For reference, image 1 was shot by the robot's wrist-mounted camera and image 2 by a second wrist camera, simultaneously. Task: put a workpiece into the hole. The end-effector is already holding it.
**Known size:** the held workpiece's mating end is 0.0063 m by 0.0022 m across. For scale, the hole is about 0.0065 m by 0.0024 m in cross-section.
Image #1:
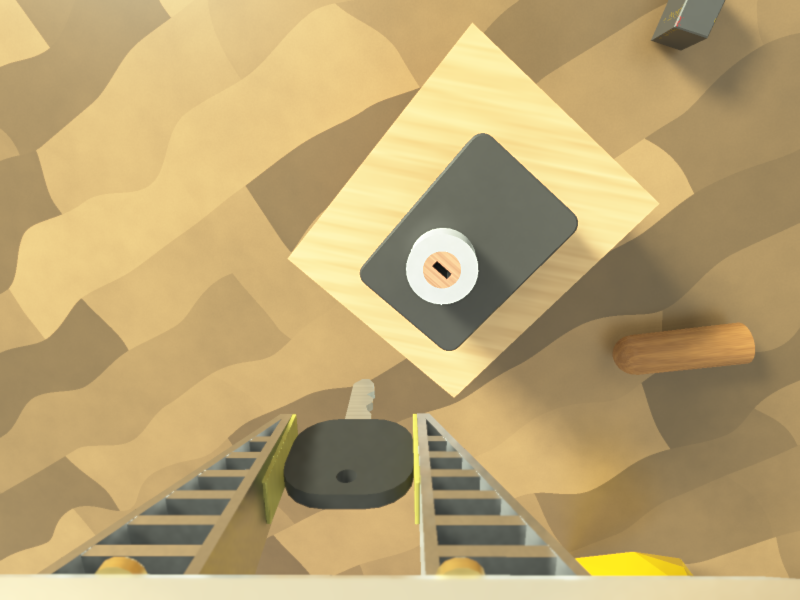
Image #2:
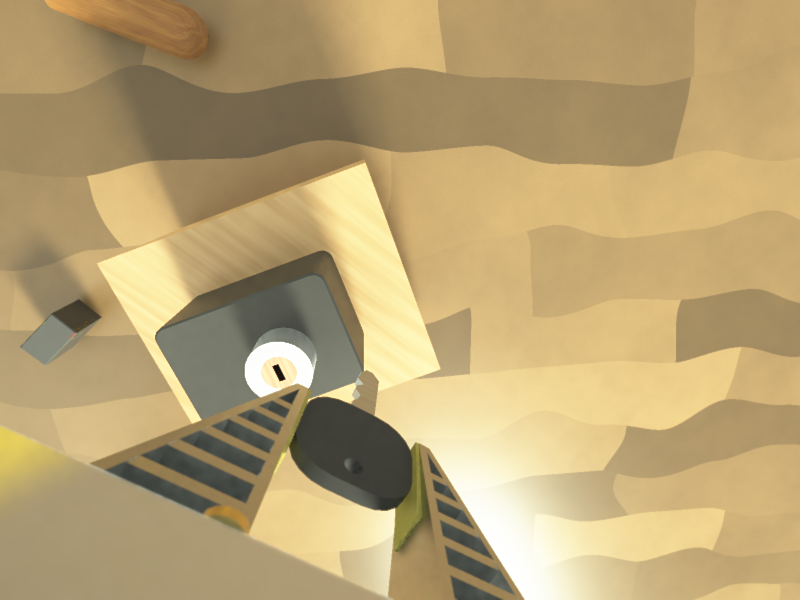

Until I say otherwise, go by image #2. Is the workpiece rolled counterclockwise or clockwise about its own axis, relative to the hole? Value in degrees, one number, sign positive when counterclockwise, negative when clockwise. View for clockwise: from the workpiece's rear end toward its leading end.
41

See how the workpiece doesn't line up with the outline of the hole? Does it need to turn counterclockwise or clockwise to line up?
clockwise

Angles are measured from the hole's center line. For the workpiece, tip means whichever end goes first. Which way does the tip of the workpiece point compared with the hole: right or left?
Right

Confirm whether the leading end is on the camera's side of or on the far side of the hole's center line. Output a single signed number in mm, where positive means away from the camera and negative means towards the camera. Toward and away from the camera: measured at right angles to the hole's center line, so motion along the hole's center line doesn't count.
-19

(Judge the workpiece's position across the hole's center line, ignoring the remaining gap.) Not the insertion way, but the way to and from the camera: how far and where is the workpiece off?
19 mm too close to the camera

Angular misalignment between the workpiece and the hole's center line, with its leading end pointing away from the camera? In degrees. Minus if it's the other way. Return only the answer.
1

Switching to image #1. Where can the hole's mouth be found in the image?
(441, 270)

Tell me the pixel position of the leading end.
(365, 382)

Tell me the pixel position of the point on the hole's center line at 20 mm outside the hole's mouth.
(440, 286)

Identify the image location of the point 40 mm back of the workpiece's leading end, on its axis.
(348, 473)

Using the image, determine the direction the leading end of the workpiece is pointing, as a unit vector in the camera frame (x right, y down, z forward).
[0.01, -0.28, 0.96]

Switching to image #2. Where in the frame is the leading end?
(368, 374)

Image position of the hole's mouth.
(279, 372)

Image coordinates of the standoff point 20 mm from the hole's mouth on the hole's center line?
(267, 403)

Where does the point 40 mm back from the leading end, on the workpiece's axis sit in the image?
(351, 462)

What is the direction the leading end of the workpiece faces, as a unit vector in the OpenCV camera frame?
[0.01, -0.28, 0.96]

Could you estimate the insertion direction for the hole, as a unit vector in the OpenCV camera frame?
[-0.08, -0.31, 0.95]

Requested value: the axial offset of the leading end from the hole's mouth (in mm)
29 mm

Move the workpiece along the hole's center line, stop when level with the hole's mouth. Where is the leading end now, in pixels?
(367, 335)

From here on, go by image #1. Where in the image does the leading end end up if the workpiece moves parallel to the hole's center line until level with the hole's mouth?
(381, 343)

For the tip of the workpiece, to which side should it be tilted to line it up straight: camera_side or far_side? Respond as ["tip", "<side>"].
["tip", "camera_side"]

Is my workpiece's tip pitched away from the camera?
Yes.
